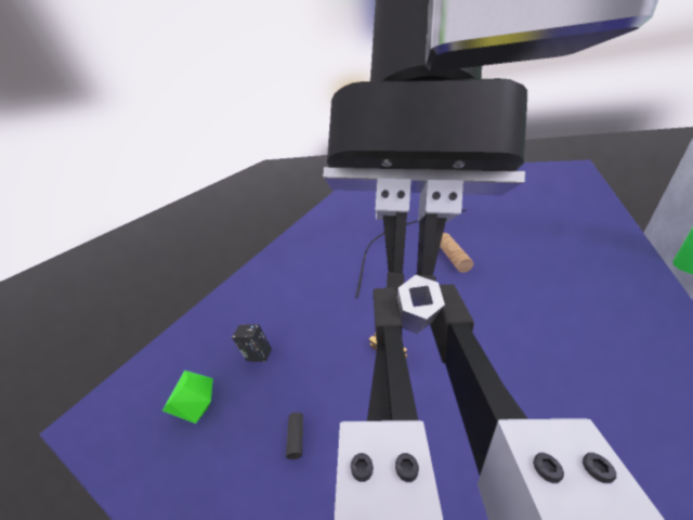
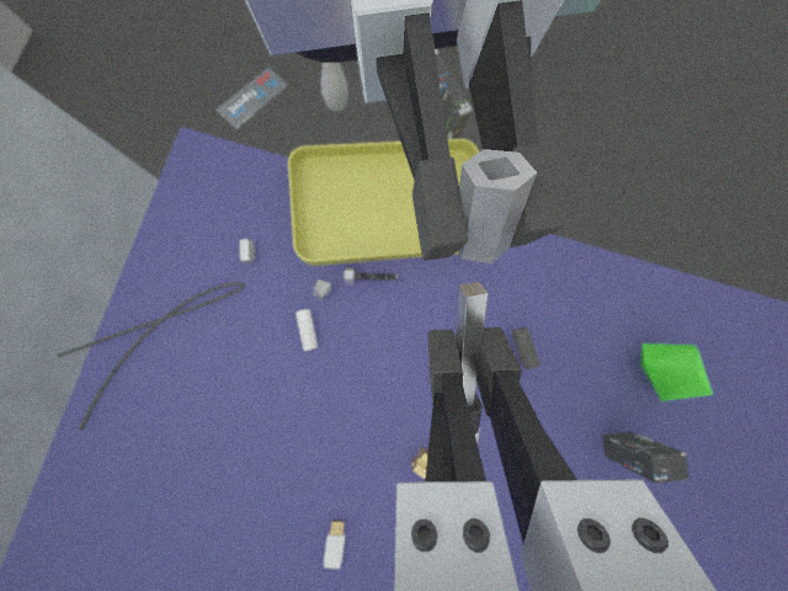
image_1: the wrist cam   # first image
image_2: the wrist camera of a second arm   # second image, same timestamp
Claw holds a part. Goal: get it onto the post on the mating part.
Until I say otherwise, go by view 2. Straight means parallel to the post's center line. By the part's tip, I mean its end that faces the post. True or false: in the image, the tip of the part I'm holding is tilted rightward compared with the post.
False
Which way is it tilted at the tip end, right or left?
left
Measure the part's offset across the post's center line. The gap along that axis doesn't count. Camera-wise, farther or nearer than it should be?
Farther
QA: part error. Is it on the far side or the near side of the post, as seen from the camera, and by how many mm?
Far side, 4.1 mm
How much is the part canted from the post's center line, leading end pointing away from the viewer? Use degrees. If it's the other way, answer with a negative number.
21
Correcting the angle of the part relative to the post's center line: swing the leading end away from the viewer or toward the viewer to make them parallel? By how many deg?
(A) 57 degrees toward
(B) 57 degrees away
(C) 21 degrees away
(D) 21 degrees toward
D
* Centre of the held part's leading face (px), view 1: (412, 315)
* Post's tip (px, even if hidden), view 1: (414, 304)
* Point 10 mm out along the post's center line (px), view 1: (416, 305)
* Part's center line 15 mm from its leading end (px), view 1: (417, 303)
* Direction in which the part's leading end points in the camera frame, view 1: [0.11, 0.47, 0.88]
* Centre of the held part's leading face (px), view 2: (479, 244)
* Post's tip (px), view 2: (473, 289)
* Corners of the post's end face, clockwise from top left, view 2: (458, 285), (479, 281), (488, 293), (466, 297)
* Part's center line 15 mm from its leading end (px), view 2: (491, 198)
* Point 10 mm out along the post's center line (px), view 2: (476, 257)
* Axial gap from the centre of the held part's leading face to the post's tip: 12.1 mm
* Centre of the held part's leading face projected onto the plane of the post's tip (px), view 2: (476, 281)
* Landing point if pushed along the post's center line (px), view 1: (410, 312)
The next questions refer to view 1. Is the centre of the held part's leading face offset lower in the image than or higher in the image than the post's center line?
Lower
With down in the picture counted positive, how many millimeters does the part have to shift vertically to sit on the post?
-3.7 mm
